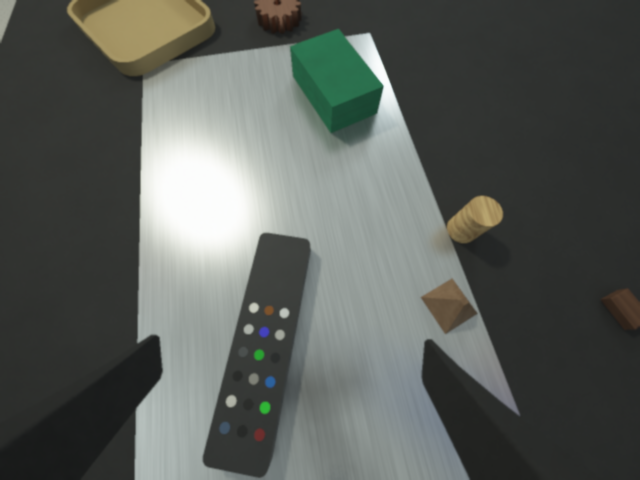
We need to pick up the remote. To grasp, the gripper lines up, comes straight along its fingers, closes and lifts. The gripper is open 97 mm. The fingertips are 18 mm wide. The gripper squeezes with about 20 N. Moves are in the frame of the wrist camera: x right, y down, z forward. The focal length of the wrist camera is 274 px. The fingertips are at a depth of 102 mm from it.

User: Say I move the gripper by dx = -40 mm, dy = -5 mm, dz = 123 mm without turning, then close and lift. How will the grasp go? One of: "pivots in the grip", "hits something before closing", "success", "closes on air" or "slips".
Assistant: success

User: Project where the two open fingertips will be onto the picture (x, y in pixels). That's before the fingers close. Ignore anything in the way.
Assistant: (199, 285) and (317, 287)

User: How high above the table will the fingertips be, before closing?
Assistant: 10 mm
